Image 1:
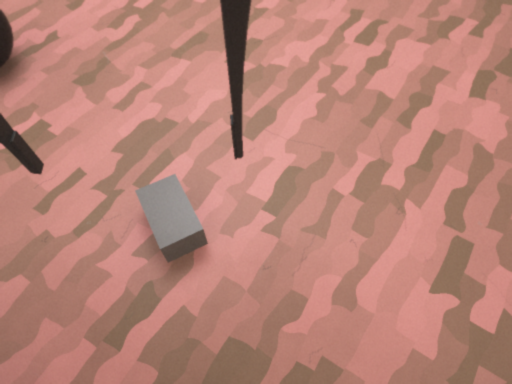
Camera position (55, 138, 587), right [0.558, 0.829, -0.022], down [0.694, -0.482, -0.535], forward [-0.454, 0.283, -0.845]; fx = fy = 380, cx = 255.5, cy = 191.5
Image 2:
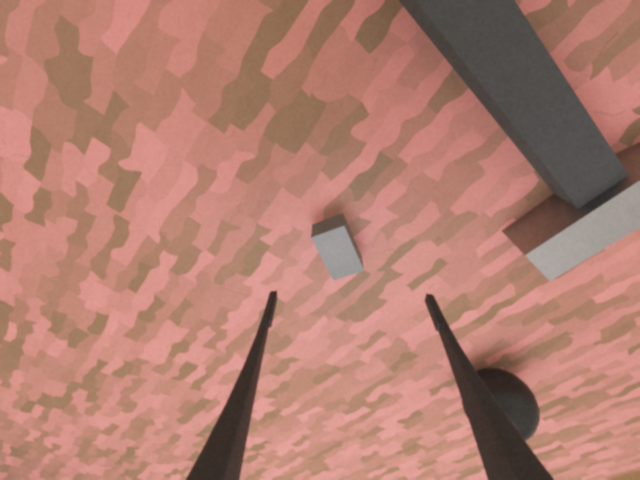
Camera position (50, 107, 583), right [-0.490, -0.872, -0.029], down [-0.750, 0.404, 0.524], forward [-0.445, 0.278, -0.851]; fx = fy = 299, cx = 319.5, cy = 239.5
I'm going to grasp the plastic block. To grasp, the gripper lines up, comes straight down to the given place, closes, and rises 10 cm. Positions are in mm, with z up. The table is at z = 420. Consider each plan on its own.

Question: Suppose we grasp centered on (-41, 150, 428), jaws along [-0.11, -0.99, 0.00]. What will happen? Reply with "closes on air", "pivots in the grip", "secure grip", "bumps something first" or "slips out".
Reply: secure grip

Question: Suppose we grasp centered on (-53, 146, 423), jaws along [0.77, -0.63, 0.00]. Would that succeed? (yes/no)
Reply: no

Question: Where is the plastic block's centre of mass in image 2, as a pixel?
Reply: (338, 247)

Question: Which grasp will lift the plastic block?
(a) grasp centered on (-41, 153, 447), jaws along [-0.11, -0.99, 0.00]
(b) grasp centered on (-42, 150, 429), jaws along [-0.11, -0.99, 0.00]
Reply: (b)

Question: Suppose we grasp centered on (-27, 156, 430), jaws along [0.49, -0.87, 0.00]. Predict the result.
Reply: It slips out as the fingers close.

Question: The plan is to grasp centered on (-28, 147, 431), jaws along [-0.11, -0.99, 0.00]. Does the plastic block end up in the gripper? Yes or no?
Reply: Yes

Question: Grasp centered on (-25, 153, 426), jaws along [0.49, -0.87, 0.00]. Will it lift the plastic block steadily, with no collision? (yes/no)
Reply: no

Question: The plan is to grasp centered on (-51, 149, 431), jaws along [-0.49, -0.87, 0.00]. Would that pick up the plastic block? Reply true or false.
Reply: true

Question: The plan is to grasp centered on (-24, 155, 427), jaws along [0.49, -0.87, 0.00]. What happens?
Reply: It slips out as the fingers close.

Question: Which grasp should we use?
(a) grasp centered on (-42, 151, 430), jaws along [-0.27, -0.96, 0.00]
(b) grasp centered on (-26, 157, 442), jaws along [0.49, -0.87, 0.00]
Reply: (a)
